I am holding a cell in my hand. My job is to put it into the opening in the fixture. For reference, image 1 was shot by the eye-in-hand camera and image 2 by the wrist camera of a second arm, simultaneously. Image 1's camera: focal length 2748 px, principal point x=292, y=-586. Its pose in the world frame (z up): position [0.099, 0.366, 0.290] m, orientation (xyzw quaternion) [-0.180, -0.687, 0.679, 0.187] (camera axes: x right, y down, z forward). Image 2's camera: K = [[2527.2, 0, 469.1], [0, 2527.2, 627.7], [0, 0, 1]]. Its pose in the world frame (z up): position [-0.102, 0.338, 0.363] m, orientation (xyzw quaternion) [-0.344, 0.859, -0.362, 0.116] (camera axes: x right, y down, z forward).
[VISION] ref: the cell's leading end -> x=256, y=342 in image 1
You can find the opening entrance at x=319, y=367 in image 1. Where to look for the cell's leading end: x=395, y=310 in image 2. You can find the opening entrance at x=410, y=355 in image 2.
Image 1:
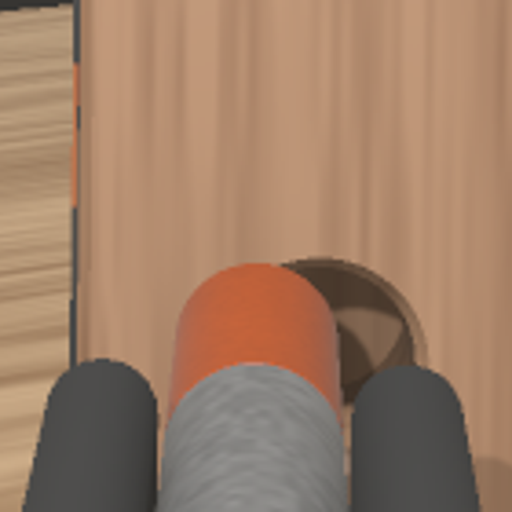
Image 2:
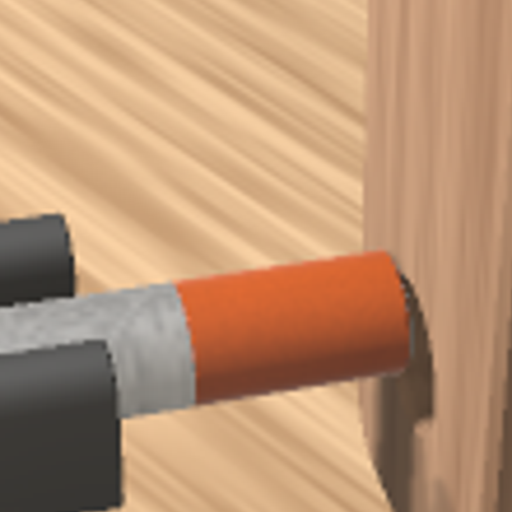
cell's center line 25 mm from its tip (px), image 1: x=252, y=499
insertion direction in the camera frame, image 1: [-0.01, -0.01, 1.00]
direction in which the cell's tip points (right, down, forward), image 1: [-0.01, -0.01, 1.00]
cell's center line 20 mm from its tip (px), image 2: x=163, y=347
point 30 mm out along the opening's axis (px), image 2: x=57, y=413
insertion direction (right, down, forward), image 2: [0.95, -0.18, 0.25]
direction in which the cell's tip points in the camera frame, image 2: [0.95, -0.18, 0.25]
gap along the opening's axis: 0 mm
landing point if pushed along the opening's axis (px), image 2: x=397, y=310
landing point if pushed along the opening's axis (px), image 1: x=256, y=341
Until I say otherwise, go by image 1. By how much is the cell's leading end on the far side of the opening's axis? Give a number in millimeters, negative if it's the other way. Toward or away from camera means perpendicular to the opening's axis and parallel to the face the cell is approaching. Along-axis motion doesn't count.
-2
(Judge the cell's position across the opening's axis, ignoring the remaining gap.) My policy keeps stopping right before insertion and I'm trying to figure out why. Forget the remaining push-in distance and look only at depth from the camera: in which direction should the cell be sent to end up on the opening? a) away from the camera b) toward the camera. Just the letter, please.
a
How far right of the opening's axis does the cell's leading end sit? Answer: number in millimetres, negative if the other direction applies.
-4
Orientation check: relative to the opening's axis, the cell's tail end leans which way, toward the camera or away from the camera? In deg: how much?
0 degrees
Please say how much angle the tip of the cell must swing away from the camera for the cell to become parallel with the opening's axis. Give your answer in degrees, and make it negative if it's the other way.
0
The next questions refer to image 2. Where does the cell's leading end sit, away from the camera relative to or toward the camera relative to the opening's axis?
away
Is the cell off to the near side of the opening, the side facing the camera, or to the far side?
far
